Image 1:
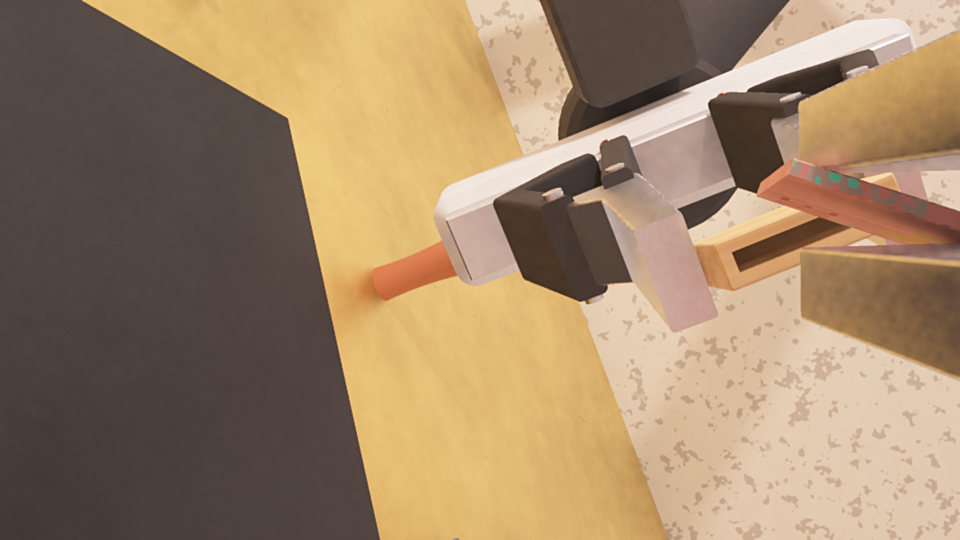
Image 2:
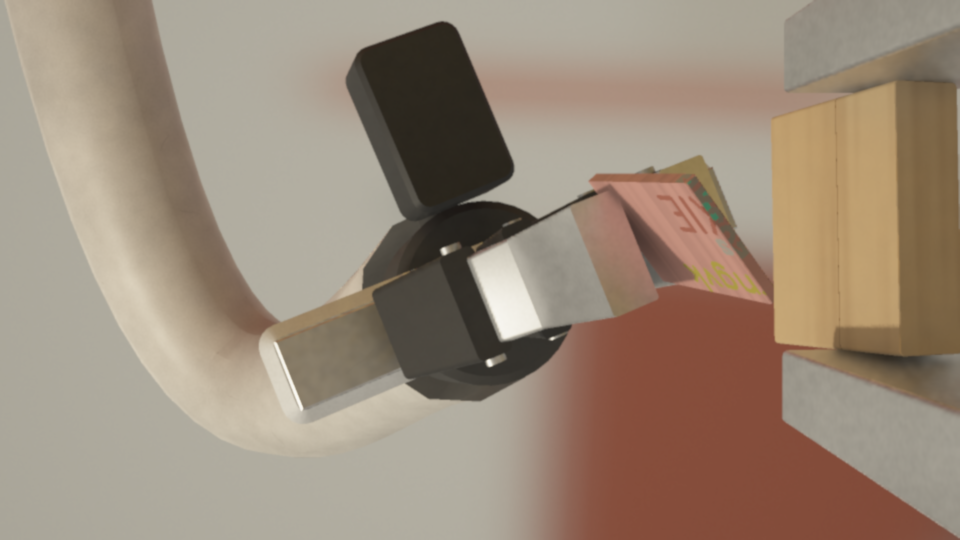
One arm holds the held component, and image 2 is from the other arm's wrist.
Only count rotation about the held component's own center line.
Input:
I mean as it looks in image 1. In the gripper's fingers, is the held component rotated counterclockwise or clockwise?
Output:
Clockwise
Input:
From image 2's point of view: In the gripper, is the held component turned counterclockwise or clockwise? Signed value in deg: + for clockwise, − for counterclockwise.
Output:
-20
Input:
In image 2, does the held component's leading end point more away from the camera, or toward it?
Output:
Toward
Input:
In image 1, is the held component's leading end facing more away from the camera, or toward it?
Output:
Away
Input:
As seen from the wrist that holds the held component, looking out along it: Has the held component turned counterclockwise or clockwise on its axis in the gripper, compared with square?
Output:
Clockwise
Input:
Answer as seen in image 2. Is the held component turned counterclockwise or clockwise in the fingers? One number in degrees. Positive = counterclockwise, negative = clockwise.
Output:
20
